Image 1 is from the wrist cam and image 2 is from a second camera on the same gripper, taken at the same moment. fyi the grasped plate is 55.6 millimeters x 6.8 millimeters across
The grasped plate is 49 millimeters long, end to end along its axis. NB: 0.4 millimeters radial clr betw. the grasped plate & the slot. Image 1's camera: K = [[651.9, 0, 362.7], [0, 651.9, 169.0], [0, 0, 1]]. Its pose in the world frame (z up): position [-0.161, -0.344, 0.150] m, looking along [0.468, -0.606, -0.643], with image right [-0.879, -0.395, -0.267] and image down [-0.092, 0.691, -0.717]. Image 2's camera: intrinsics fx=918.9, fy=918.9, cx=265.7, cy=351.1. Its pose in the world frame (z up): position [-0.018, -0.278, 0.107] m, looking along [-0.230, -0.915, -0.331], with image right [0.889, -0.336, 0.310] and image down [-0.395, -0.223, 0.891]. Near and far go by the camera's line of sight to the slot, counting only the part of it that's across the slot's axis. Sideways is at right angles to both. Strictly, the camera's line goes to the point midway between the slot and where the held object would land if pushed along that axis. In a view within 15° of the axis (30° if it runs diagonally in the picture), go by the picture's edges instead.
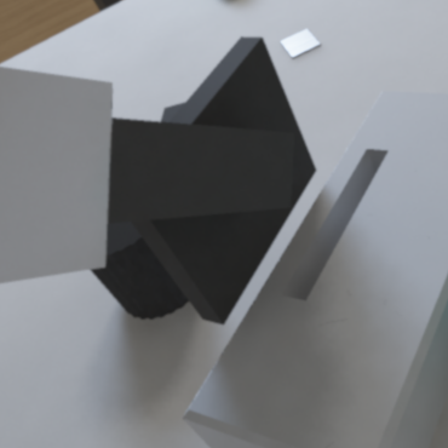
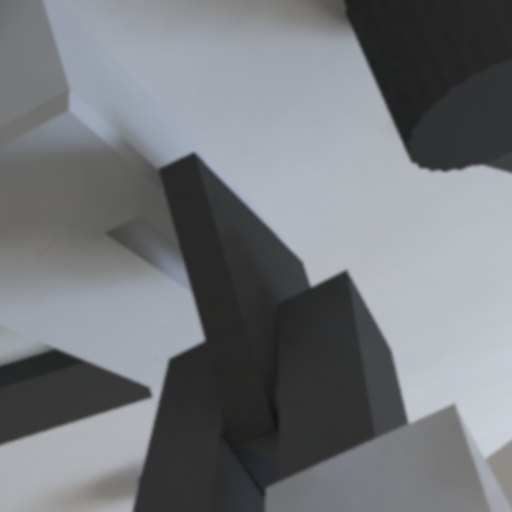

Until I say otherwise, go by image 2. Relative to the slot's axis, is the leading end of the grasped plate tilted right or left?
Right

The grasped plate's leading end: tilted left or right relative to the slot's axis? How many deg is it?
3° right

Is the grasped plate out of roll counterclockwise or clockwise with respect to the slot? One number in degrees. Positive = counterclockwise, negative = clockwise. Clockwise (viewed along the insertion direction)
1

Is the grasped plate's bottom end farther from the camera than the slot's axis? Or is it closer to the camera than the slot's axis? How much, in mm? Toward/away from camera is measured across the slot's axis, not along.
17.2 mm closer

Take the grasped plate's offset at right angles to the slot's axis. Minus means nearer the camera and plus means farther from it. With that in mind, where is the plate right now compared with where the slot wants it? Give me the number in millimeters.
-17.2 mm
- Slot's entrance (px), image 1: (339,216)
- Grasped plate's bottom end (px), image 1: (264,239)
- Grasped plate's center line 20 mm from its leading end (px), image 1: (238,190)
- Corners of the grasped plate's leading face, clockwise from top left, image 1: (297,168), (317,170), (224,325), (202,320)
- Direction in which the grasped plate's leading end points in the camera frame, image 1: [0.24, 0.70, 0.67]
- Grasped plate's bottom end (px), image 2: (240,220)
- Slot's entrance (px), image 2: (187,271)
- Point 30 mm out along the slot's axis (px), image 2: (229,402)
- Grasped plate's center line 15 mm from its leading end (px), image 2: (261,290)
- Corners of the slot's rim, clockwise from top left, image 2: (104,233), (140,214), (250,300), (222,314)
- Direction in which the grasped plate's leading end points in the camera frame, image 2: [-0.27, -0.90, 0.33]
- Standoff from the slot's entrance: 1.8 mm
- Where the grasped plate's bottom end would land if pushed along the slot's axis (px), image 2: (237,212)
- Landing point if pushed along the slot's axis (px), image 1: (267,243)

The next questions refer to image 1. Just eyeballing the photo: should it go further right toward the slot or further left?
It should go further right.

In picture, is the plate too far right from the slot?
No

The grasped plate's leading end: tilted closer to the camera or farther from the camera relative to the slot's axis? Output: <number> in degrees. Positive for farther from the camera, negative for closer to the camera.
2
